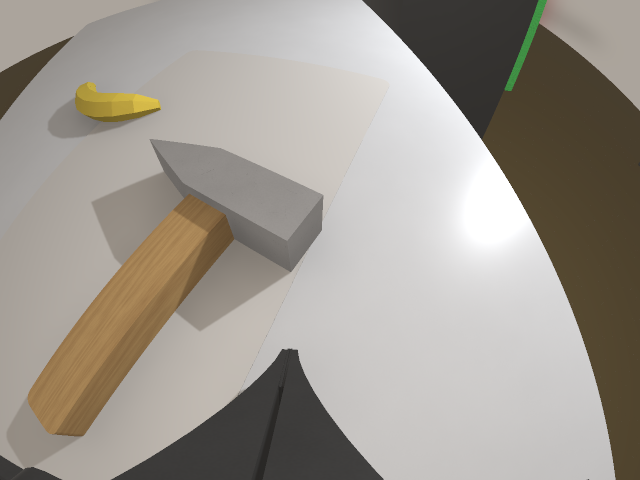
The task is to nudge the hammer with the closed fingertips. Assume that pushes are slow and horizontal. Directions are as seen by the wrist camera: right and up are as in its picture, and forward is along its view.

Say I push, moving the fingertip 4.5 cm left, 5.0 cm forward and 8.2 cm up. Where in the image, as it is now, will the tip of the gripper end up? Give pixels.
(223, 193)

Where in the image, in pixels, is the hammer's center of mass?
(225, 204)

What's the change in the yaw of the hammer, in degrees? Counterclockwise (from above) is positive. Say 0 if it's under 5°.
0
